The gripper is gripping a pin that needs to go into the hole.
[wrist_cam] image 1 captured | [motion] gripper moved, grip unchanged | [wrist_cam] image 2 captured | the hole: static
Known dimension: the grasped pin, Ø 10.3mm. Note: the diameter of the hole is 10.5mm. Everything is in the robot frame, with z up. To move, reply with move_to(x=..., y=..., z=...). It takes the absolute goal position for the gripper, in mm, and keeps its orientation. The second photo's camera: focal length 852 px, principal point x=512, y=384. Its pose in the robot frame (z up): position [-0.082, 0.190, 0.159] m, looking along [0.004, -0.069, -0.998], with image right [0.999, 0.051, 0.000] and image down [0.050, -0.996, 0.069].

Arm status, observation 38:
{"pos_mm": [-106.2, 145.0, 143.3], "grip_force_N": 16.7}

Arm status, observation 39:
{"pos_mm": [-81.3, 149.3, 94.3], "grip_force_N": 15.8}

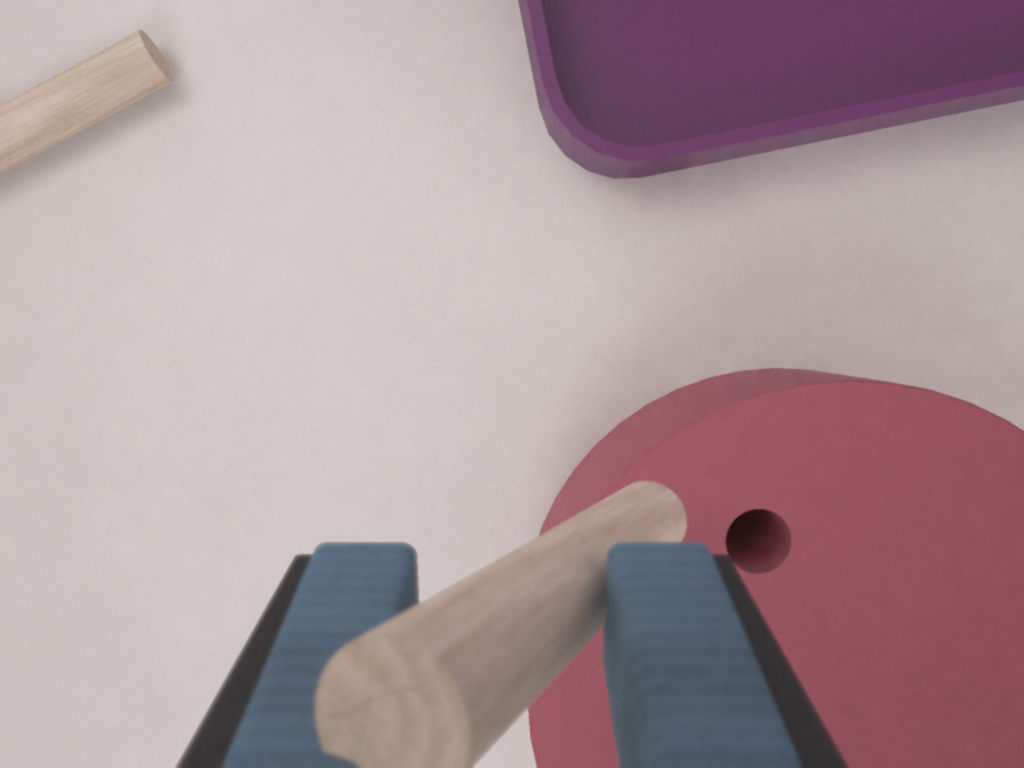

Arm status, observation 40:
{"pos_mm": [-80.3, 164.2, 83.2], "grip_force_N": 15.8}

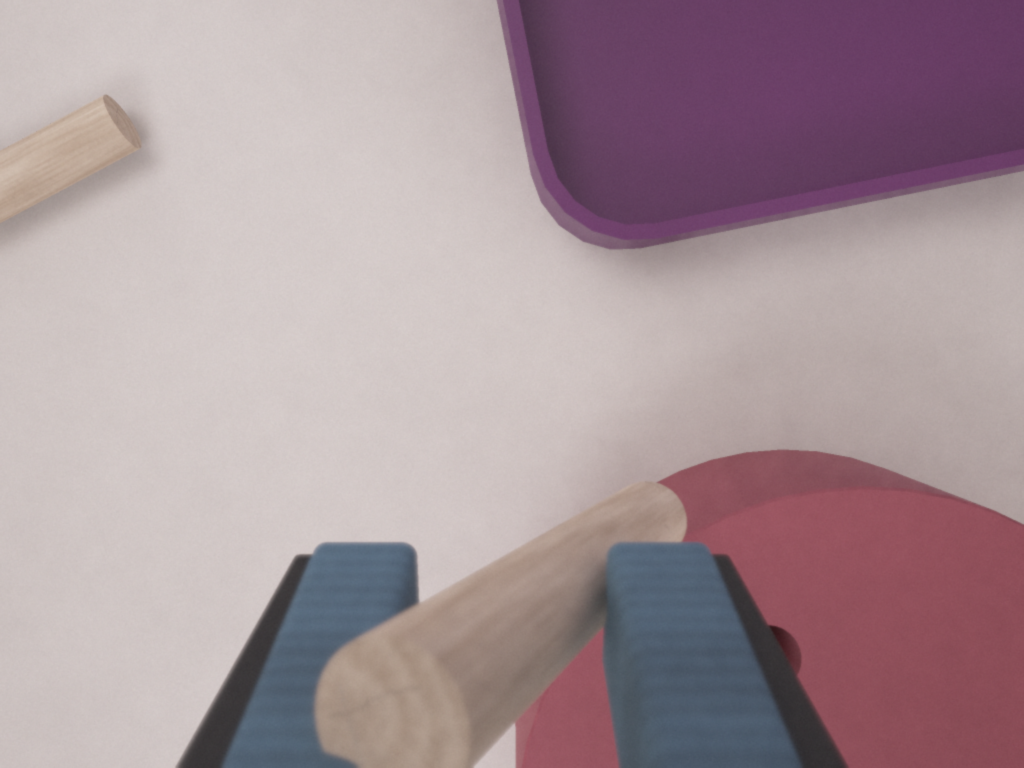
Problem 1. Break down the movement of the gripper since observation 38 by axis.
[25.9, 19.2, -60.1]
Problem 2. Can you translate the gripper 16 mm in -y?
move_to(x=-80.3, y=148.2, z=83.2)
